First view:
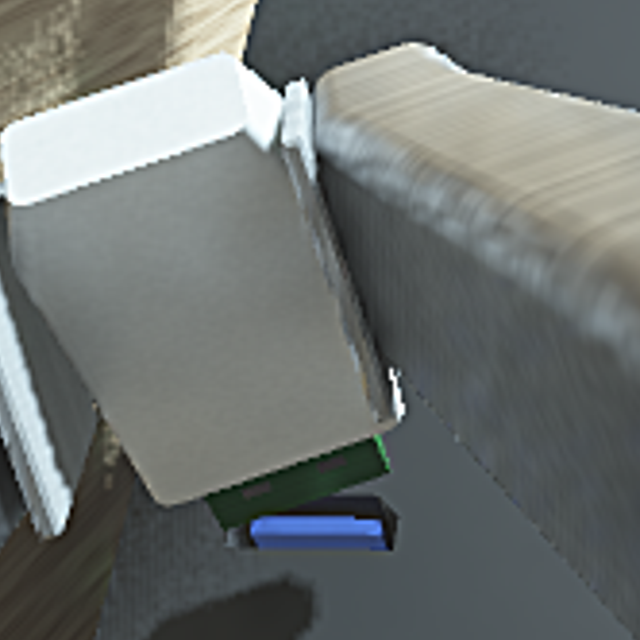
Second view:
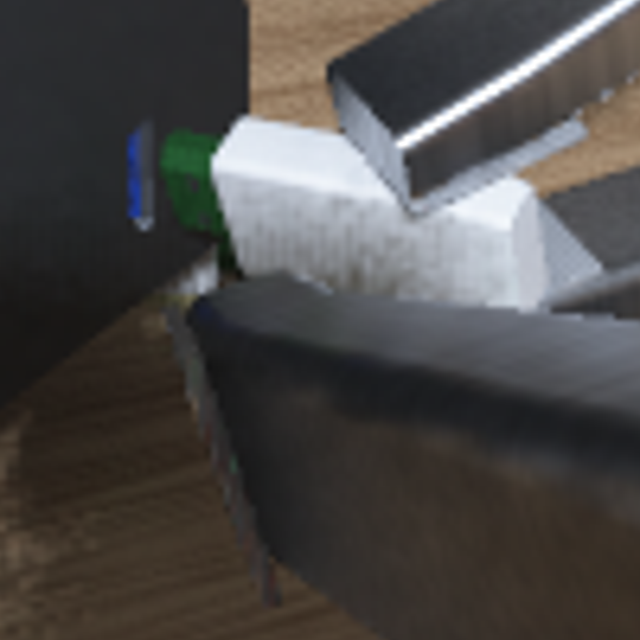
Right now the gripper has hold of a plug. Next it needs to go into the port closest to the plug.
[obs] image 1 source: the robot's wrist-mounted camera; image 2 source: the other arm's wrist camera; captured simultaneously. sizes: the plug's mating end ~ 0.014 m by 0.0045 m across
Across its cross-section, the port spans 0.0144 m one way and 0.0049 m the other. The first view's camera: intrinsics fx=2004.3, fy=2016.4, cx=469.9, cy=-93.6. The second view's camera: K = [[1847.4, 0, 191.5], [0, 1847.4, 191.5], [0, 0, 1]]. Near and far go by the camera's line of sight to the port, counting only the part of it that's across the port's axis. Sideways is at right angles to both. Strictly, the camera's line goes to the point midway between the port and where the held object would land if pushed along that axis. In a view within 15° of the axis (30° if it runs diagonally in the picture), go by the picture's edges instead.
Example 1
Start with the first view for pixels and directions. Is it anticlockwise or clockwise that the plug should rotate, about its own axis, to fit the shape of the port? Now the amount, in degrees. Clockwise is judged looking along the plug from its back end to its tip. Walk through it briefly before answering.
Across its tip, its midline runs from [219, 508] to [385, 451]
Matched to the port, that would run from [220, 479] to [386, 480]
So it's rolled about 22° anticlockwise
So: clockwise, 22°
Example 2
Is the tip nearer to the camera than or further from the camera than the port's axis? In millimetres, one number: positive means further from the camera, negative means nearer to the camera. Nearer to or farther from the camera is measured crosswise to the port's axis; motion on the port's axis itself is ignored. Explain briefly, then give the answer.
The first view: tip at [302, 480], port at [313, 521]
The second view: tip at [177, 183], port at [141, 177]
Let g be the gap along the axis, d the offset away from the first view's camera, and s the offset to the right in the first view
s ≈ 0.7 mm
In the first view it looks 3.2 mm out along the axis: 0.53 g + 0.85 d = 3.2
In the second view it looks 4.5 mm out along the axis: 0.86 g - 0.24 d - 0.45 s = 4.5
Solving: g = 5.7 mm, d = 0.2 mm
So: 0.2
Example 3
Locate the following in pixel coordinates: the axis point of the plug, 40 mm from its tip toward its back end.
[149, 178]
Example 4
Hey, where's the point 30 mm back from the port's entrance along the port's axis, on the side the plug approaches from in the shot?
[208, 317]
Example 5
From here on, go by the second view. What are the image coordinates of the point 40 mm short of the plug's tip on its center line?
[482, 246]
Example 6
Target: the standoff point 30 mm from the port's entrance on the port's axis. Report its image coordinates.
[358, 222]
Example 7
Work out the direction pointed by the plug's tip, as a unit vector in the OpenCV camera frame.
[-0.86, -0.18, 0.49]
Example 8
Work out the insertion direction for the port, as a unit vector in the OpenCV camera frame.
[-0.86, -0.18, 0.49]
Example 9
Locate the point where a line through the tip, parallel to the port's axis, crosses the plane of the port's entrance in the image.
[138, 175]
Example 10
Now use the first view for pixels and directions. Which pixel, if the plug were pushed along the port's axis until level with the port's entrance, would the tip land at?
[320, 514]
